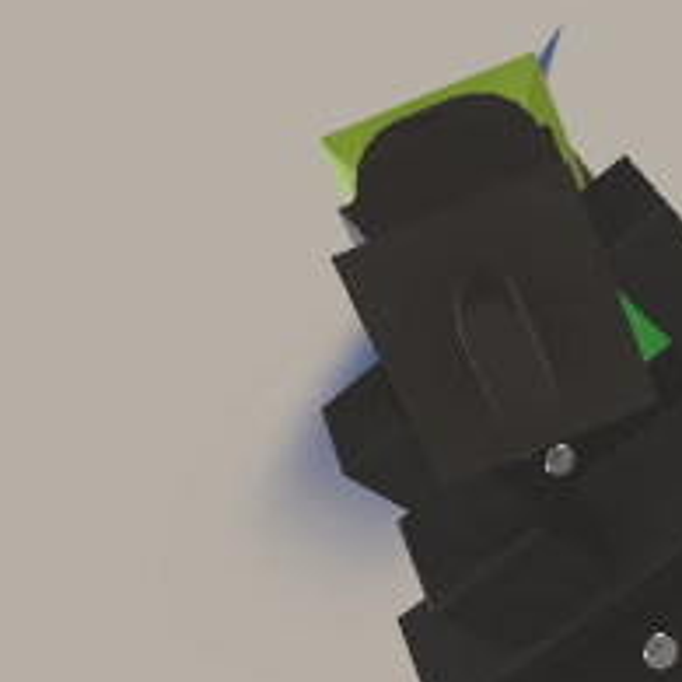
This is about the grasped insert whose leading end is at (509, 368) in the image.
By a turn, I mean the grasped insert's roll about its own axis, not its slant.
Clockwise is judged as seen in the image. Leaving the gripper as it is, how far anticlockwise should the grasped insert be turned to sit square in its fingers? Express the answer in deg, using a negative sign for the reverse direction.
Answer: 19
